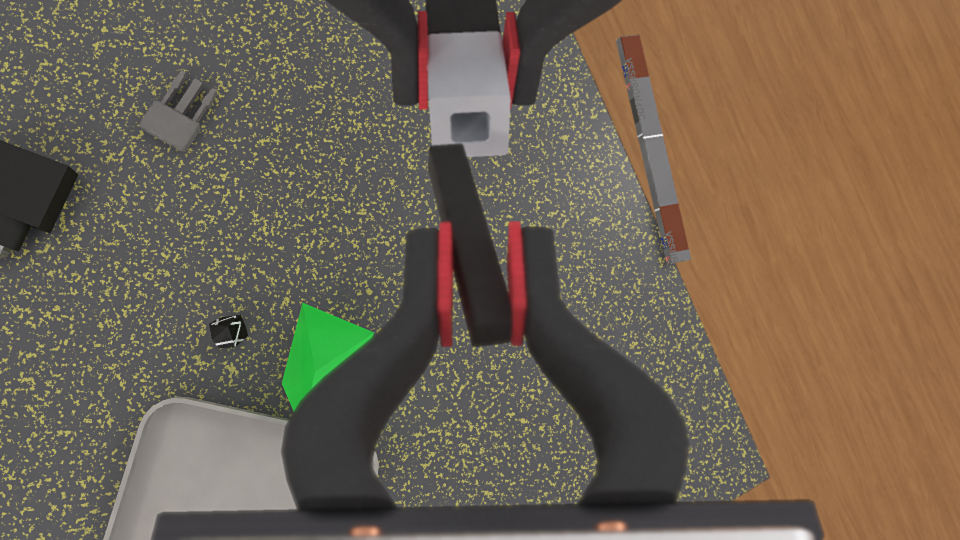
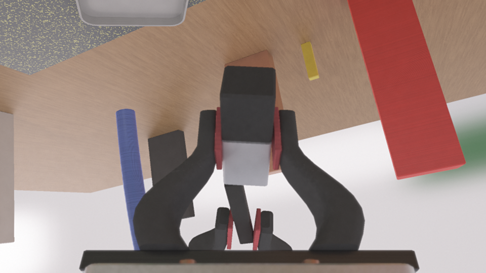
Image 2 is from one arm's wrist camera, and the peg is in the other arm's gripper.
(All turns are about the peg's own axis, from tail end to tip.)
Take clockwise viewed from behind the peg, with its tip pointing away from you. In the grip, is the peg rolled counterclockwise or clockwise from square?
Clockwise
